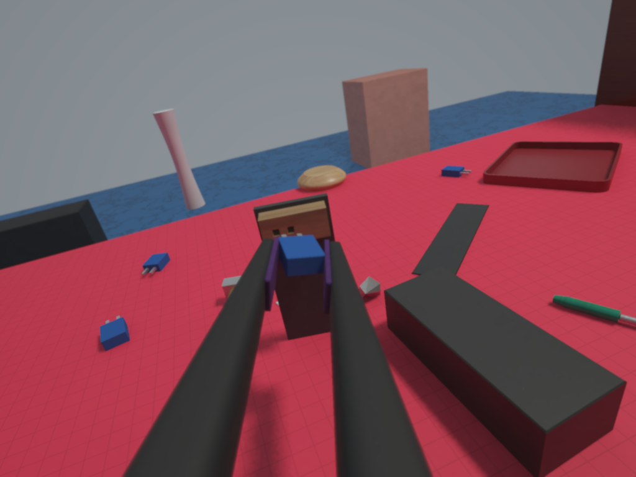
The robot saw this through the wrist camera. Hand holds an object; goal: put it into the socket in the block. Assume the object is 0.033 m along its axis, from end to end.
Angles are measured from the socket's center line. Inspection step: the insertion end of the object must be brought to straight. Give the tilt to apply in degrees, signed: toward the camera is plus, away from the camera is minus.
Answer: 2°
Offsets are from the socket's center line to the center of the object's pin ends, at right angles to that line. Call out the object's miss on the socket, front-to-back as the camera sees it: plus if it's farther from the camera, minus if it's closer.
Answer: -2.3 mm
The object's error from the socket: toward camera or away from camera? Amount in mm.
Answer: Toward camera, 2.3 mm.
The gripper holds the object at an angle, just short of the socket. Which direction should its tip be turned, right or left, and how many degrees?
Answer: Right, 10 degrees
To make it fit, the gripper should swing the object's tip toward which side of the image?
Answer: Right
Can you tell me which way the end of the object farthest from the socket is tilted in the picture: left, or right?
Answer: Right
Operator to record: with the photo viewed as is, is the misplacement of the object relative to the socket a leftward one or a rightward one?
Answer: Rightward
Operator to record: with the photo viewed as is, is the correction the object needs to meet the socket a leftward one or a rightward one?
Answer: Leftward
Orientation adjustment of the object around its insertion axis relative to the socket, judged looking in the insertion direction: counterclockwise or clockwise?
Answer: counterclockwise
